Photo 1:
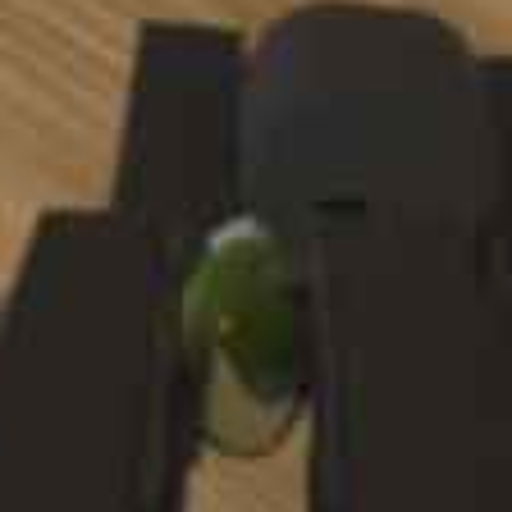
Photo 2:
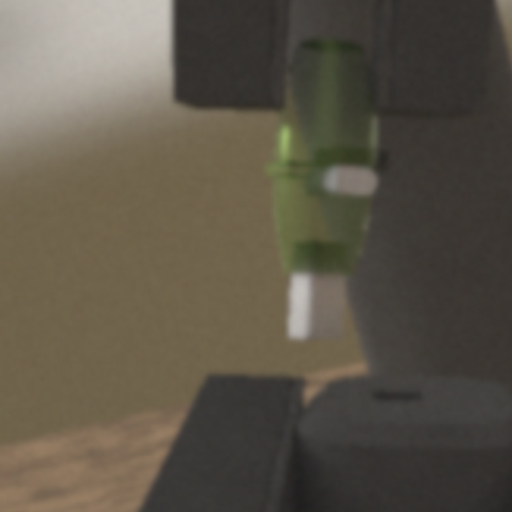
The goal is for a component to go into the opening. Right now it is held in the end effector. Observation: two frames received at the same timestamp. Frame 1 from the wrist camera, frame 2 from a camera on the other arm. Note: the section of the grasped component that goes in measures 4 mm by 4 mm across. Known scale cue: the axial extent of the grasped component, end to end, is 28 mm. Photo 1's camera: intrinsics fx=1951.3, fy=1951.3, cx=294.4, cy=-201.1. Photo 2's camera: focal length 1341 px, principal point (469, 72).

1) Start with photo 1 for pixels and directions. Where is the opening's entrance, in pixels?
(341, 227)

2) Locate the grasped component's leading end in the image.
(244, 247)

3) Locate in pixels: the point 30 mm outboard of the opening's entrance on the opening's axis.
(359, 450)

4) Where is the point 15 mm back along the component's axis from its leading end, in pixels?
(245, 329)

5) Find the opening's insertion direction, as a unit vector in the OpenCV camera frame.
[-0.02, -0.27, 0.96]

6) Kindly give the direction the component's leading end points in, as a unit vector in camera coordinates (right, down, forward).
[-0.03, -0.15, 0.99]

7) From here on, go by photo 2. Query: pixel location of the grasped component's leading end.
(315, 338)

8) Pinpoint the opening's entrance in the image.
(397, 395)

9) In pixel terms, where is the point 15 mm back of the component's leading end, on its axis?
(324, 176)

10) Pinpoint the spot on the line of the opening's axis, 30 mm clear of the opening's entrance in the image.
(409, 71)

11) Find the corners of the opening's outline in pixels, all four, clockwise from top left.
(373, 390), (422, 391), (422, 400), (371, 399)

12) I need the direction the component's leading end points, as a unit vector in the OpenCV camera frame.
[-0.03, 0.98, -0.18]

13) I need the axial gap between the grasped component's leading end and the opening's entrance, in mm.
4.9

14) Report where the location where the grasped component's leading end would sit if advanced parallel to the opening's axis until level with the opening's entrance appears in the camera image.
(313, 392)

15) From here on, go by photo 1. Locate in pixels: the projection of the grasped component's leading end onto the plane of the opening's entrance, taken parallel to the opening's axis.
(244, 216)

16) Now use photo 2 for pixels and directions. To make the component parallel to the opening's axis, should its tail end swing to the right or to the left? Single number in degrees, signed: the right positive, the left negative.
0

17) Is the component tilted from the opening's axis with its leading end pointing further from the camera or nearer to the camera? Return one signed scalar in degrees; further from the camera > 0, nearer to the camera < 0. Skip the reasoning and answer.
-7

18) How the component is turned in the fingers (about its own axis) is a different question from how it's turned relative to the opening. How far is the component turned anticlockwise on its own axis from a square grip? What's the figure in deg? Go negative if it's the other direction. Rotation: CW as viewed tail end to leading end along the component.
28

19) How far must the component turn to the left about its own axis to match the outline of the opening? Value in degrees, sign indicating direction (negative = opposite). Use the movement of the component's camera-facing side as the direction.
34

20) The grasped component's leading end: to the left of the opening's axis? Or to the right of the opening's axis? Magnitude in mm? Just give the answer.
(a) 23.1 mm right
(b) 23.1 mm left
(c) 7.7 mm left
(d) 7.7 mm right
c

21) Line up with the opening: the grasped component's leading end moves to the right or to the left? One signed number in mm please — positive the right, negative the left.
7.7

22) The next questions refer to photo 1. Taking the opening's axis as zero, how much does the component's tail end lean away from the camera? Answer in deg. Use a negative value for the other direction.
-7
